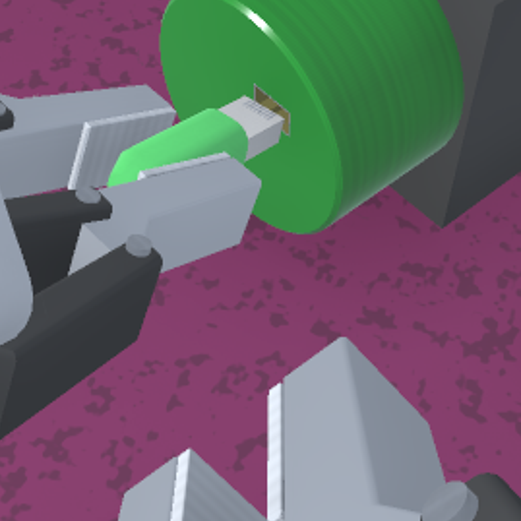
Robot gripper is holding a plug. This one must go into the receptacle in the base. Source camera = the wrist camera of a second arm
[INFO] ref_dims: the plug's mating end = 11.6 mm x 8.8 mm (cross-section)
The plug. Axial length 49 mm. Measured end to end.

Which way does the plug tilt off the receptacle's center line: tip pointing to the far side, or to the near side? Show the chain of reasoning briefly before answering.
If it were straight, the plug would be seen about 61° from end-on
It's seen about 42° from end-on
Its rear end leans 61 - 42 = 19° to the near side, so its tip points to the far side
Answer: Far side
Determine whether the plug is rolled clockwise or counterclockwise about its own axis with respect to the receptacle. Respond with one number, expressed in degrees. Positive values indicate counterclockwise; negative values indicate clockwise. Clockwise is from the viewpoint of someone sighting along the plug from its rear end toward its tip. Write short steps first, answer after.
Across its tip, its midline runs from [242, 107] to [281, 130]
Matched to the receptacle, that would run from [242, 106] to [281, 131]
So it's rolled about 2° counterclockwise
Answer: 2
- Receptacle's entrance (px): [271, 110]
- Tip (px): [262, 118]
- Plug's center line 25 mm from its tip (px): [195, 155]
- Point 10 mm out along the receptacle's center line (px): [239, 130]
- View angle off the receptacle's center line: 61°
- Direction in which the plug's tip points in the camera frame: [0.59, -0.42, 0.70]
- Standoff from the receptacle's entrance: 4.1 mm
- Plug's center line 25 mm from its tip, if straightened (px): [178, 170]
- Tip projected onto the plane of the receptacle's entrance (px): [275, 110]
